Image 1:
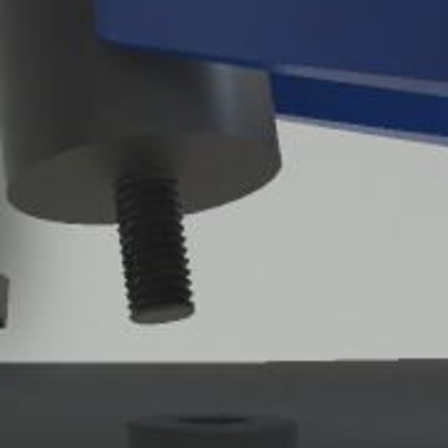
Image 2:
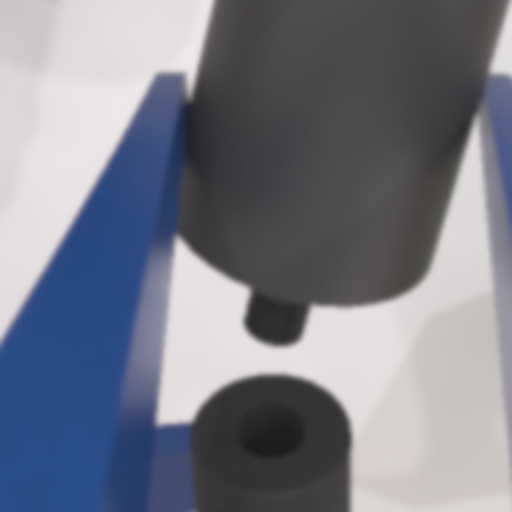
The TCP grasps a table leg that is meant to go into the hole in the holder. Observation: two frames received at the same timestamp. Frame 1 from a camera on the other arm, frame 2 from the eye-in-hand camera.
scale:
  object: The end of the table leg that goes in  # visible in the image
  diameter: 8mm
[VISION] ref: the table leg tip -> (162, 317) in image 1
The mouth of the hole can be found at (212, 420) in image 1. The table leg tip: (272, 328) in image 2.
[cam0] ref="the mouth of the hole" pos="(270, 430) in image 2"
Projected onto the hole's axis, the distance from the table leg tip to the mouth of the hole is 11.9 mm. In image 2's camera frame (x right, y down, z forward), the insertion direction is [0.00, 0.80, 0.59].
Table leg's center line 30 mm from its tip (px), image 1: (129, 64)
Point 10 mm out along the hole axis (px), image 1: (212, 334)
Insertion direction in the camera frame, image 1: [0.00, 0.99, 0.17]
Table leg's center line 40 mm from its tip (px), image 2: (349, 42)
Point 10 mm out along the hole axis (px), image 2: (269, 374)
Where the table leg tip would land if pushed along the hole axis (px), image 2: (274, 395)
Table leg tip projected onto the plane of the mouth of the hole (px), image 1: (163, 420)
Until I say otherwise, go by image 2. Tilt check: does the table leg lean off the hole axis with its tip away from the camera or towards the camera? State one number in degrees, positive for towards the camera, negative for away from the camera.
7.0
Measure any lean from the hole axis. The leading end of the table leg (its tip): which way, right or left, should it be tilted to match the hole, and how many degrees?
Right, 13.4°
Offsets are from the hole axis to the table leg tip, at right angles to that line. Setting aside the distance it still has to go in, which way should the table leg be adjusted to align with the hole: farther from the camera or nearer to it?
Nearer
